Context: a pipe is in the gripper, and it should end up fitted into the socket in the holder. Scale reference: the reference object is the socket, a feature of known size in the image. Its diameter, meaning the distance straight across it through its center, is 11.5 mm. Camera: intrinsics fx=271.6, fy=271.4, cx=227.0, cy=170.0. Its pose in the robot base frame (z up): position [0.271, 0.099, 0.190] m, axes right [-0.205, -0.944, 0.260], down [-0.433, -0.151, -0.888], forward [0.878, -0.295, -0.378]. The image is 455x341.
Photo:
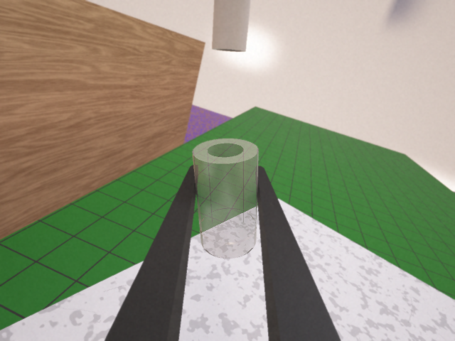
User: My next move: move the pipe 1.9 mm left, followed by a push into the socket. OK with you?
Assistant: Not yet. Tilt the pipe's back end 5.9° left and 6.7° towards the camera, pivoting on its leading end. Then make that move, and slide it straight in.

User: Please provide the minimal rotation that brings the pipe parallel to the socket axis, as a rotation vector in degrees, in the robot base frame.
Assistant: [-7, -5, 2]

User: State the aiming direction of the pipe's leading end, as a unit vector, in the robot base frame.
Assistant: [-0.09, -0.17, -0.98]

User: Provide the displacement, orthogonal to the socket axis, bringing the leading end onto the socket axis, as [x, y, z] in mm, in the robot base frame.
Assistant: [-0.3, 1.9, -0.6]
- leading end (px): (229, 50)
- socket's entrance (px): (225, 149)
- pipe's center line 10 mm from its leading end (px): (231, 7)
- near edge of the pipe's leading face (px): (229, 48)
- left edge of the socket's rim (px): (207, 150)
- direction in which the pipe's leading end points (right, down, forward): [-0.07, 0.94, 0.34]
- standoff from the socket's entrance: 28.4 mm
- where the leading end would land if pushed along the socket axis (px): (231, 148)
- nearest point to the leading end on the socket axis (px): (221, 50)
